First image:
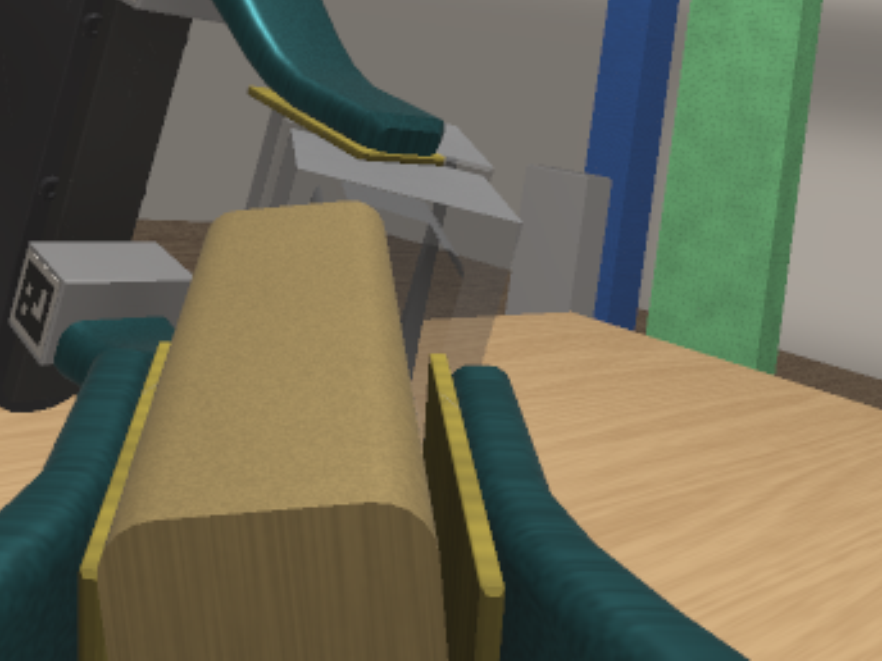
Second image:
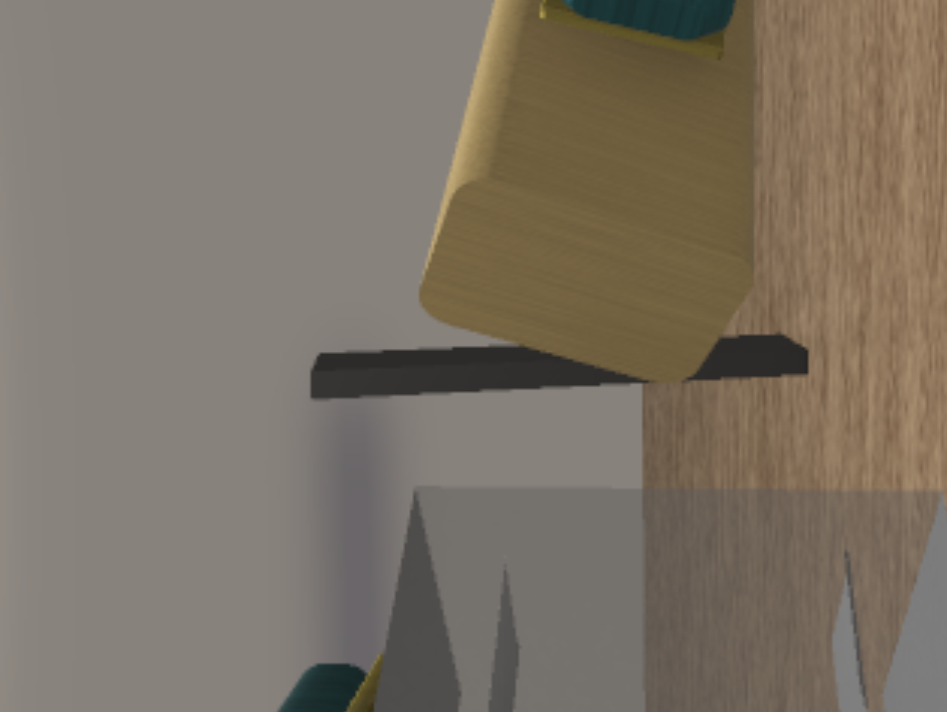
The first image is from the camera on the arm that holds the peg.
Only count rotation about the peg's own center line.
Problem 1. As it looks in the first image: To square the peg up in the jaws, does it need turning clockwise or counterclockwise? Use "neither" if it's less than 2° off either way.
clockwise
